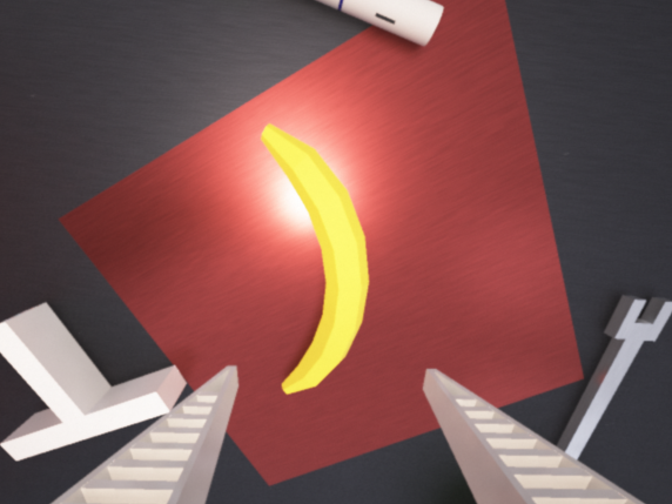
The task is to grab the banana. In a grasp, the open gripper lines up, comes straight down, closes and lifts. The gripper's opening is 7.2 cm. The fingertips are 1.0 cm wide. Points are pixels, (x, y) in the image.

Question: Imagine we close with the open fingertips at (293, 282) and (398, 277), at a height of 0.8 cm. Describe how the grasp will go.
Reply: It's held firmly, and lifts cleanly.
